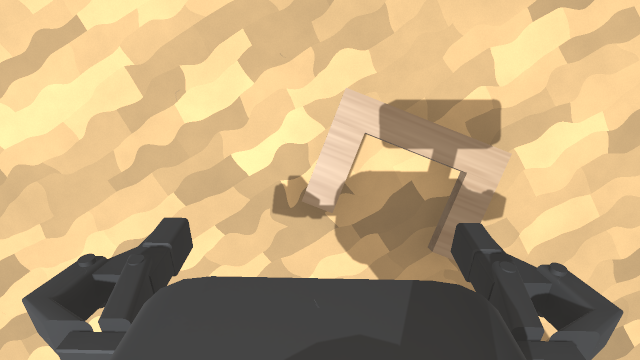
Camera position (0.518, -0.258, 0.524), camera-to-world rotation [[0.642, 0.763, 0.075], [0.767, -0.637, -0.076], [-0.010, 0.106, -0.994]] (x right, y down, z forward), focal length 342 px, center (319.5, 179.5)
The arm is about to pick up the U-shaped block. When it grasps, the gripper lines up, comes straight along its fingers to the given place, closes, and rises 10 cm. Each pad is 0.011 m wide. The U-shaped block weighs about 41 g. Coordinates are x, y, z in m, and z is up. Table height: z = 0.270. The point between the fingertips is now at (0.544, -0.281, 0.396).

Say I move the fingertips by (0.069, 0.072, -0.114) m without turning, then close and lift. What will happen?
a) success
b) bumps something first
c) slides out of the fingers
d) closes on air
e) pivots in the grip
c
